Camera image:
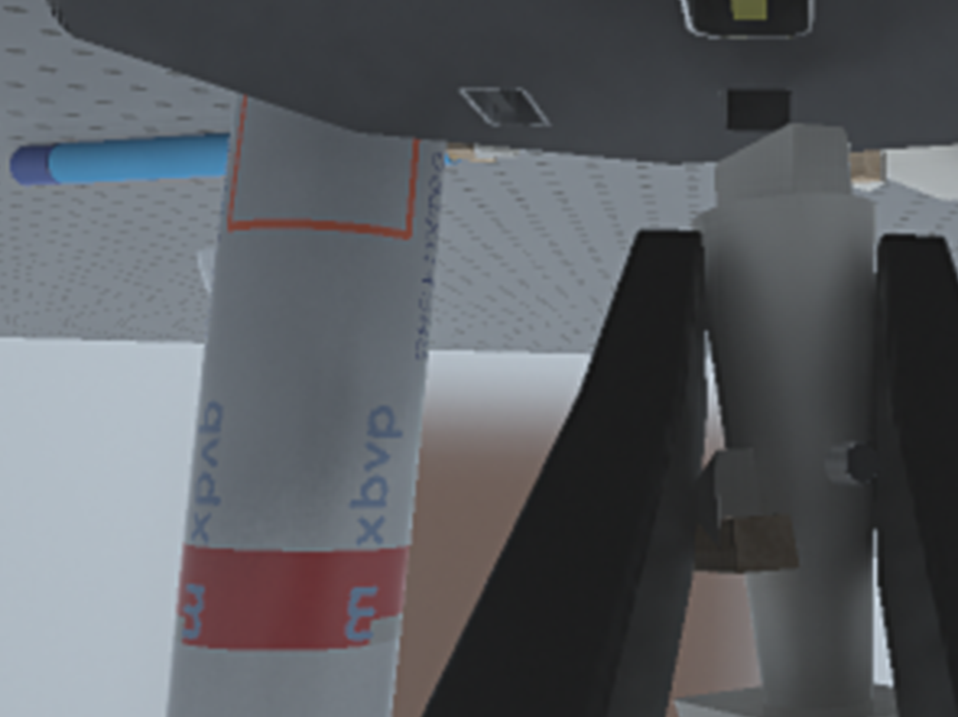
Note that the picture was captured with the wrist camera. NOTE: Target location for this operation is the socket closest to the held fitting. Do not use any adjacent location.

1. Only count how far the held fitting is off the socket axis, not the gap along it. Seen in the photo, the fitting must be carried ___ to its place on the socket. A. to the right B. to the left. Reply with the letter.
B

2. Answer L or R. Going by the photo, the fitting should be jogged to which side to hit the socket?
L

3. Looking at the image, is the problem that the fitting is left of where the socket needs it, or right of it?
It's right of it.

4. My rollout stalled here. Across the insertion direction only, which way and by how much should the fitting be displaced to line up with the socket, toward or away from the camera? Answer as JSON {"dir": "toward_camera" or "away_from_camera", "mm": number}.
{"dir": "away_from_camera", "mm": 6.0}

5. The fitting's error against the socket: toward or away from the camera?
Toward

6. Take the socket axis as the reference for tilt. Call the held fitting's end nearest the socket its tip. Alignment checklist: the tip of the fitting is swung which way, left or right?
left

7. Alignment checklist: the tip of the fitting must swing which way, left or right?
right

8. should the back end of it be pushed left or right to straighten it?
left
